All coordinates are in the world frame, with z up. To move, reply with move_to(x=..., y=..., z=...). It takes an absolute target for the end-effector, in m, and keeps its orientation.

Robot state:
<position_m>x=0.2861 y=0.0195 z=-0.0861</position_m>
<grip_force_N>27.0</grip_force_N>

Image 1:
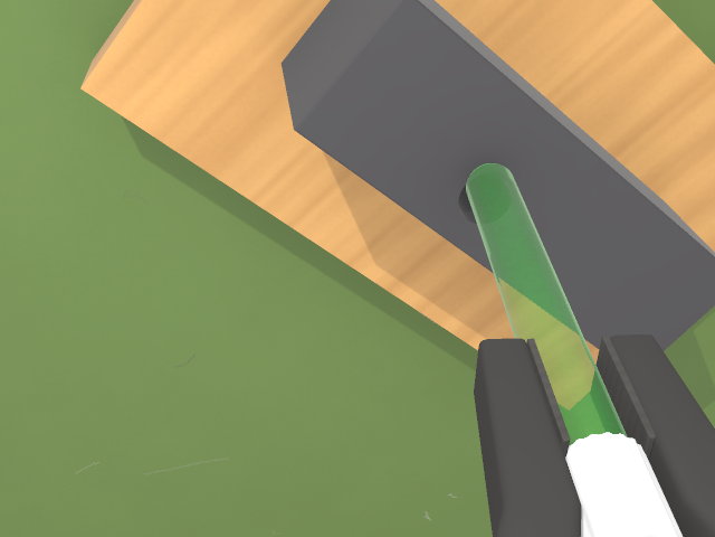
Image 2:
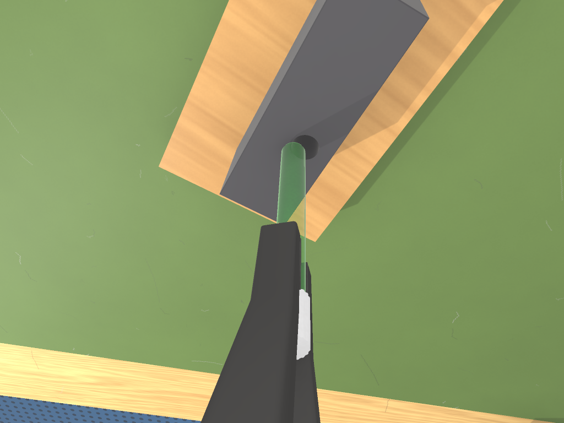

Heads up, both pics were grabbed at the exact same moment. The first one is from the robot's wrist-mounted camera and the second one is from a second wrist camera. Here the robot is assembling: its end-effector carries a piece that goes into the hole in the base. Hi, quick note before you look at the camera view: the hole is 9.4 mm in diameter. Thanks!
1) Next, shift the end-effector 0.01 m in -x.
move_to(x=0.2761, y=0.0195, z=-0.0861)
